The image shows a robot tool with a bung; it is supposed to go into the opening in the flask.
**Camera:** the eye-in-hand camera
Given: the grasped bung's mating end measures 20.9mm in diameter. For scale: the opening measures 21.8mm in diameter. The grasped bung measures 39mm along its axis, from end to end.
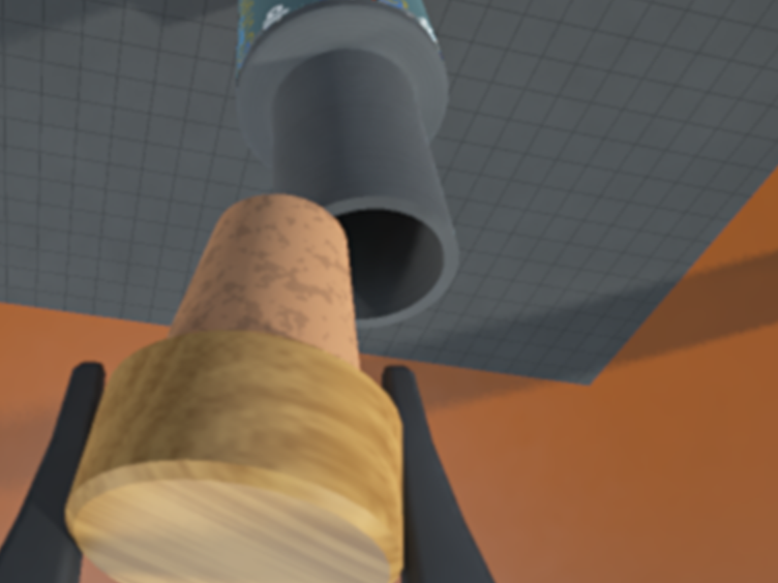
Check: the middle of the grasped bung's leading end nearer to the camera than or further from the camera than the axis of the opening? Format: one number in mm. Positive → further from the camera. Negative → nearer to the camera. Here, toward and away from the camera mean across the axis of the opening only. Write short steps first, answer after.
Tip at (279, 245), opening at (366, 267)
Gap along the axis ≈ 8.0 mm
Pushed straight in, it lands at (278, 203)
Its miss has a component of 72.3 px nearer to the camera
Scale that way ≈ 5.48 px/mm
Offset = 72.3 / 5.48 = 13.2 mm
=> -13.2
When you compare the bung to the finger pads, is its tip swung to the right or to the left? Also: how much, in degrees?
8° right
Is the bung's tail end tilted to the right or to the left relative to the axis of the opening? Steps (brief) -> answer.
Tip at (279, 245)
30 mm back along its center line: (244, 465)
If it were straight, that would be at (287, 462)
The difference has a component of 42.9 px to the left
At about 10.59 px/mm, that's 42.9 / 10.59 = 4.1 mm
Its tail end leans asin(4.1 / 30) = 8° that way, so its tip points to the right
=> Left
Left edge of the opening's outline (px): (289, 275)
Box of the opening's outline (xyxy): [288, 208, 444, 319]
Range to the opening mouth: 10.7 cm
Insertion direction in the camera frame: [0.00, -0.69, 0.73]
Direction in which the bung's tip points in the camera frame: [0.13, -0.70, 0.70]
